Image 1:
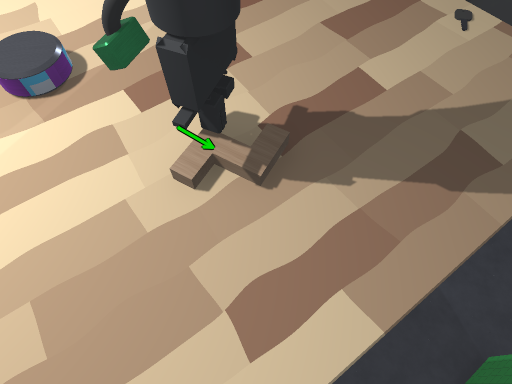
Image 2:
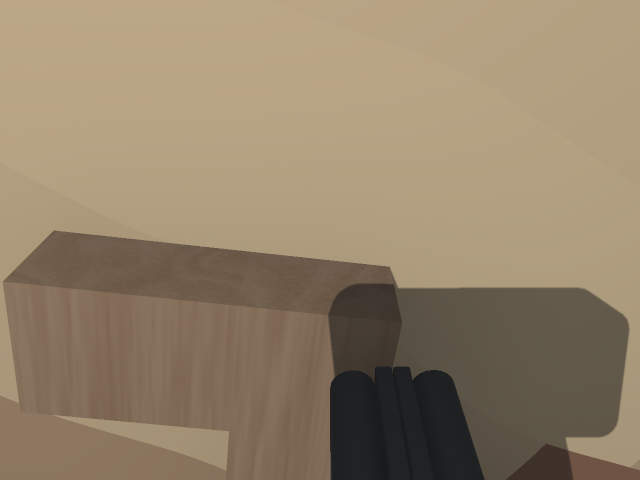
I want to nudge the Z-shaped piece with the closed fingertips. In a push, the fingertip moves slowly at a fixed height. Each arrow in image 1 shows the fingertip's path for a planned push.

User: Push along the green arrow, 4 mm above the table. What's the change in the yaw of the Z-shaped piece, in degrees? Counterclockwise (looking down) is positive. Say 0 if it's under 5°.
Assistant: 0

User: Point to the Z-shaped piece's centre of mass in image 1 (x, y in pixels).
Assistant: (232, 155)
